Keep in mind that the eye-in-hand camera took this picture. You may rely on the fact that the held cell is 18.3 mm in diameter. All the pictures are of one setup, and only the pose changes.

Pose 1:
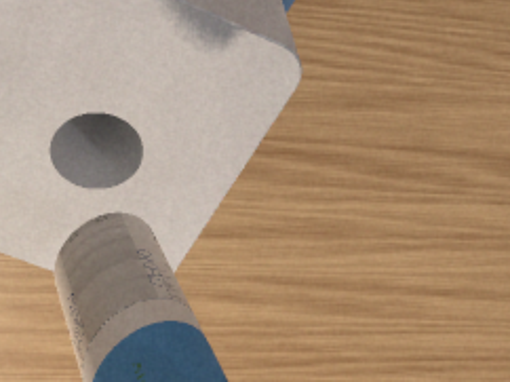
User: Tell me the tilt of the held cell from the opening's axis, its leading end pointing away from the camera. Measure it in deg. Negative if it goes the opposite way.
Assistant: 11

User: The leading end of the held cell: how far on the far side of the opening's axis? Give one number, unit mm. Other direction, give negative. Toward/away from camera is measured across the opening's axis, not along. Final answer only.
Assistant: 2.4

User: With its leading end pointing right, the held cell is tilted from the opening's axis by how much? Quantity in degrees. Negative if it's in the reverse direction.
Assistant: -18

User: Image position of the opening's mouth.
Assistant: (96, 151)

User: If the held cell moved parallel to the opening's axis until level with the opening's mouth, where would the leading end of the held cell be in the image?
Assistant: (114, 162)

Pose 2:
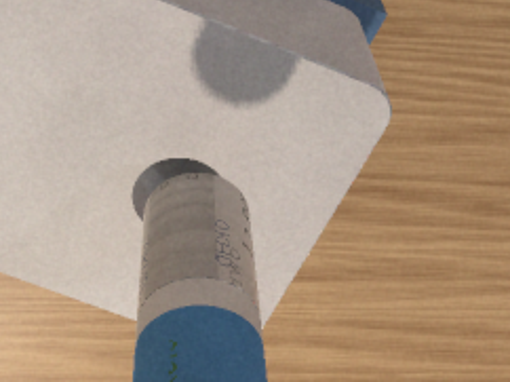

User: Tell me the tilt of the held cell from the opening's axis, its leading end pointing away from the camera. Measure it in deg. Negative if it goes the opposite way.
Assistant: -1

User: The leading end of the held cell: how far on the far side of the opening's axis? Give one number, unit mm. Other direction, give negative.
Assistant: -9.4

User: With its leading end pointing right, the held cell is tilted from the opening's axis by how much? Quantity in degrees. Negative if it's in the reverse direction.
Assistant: -2

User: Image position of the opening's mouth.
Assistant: (180, 198)

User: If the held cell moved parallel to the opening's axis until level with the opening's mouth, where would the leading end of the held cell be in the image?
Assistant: (197, 158)

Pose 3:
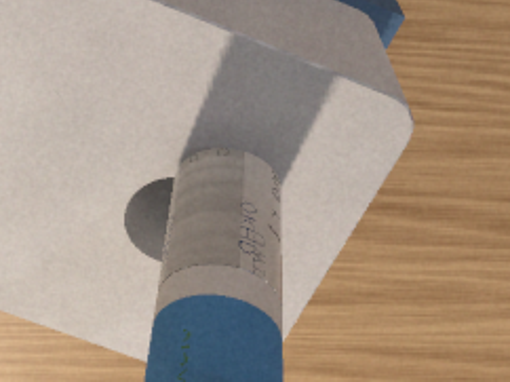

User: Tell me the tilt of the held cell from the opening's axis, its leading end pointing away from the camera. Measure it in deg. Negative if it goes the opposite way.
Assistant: -8

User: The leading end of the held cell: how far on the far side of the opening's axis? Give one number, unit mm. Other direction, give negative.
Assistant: -9.0

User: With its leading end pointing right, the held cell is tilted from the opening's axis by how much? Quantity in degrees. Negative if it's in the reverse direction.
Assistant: 5

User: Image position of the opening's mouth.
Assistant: (177, 221)

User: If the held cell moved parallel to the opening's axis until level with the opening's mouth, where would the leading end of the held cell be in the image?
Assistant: (227, 180)

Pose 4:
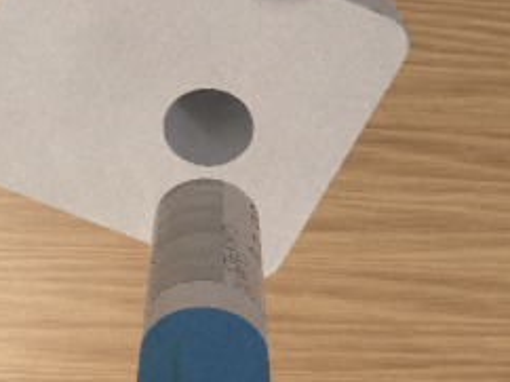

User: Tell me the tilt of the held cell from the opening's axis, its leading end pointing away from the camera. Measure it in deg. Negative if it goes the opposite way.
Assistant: 0

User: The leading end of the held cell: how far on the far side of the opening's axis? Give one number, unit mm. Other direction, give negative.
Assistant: 0.0

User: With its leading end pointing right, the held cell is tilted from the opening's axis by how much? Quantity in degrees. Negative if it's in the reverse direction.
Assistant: 0

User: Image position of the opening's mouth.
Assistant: (208, 128)

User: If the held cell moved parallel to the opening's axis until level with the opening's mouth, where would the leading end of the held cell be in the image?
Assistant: (208, 128)

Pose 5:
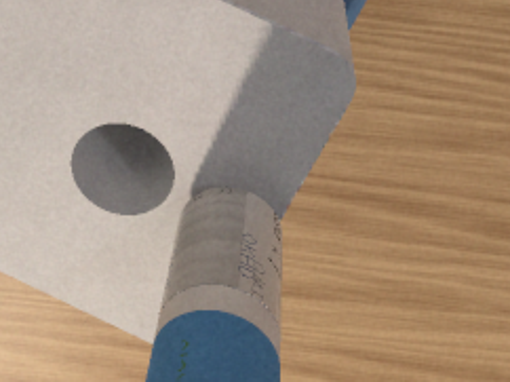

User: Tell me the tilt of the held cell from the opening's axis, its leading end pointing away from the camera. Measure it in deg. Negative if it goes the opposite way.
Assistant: 0

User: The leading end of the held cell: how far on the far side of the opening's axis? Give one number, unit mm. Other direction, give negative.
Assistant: 4.6

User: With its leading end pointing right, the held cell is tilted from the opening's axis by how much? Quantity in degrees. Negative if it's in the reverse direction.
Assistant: 0

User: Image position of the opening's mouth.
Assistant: (122, 170)

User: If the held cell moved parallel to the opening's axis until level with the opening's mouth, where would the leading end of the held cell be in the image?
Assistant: (231, 220)

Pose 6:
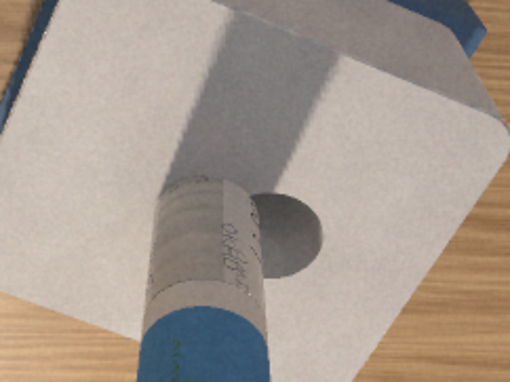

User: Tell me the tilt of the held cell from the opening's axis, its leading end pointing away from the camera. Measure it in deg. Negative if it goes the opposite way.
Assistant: 0

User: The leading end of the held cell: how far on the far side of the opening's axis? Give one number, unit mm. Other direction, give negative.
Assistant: -4.9

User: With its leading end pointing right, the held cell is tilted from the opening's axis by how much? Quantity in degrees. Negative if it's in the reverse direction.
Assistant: 0

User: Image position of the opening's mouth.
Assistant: (269, 236)

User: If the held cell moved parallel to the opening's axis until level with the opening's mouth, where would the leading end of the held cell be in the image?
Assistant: (206, 215)

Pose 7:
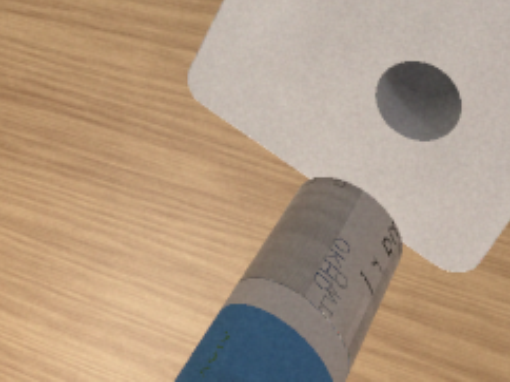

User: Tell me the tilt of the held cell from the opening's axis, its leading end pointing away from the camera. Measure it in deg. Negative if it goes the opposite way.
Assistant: -17

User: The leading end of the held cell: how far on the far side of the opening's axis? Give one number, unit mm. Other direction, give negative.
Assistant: -1.2

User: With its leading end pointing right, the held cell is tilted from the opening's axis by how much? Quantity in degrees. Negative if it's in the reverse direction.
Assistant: 8

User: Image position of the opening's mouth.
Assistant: (417, 101)

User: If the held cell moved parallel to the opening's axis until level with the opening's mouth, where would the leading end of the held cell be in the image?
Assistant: (395, 87)

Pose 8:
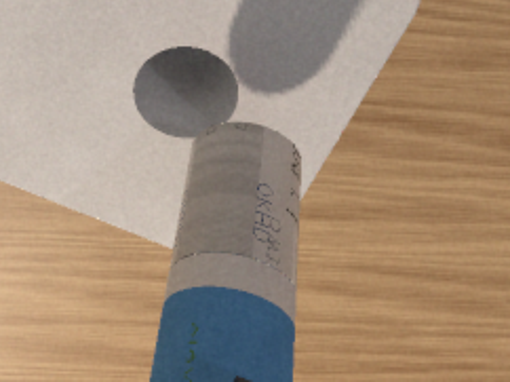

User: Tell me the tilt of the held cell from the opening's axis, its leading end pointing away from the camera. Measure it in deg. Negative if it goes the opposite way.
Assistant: -18

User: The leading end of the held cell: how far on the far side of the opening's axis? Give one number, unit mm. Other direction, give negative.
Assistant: 3.9

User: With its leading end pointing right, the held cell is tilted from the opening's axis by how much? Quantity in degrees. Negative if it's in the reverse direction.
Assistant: 7

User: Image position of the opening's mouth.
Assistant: (185, 93)

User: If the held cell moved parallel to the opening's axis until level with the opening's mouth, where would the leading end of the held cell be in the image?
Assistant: (243, 113)
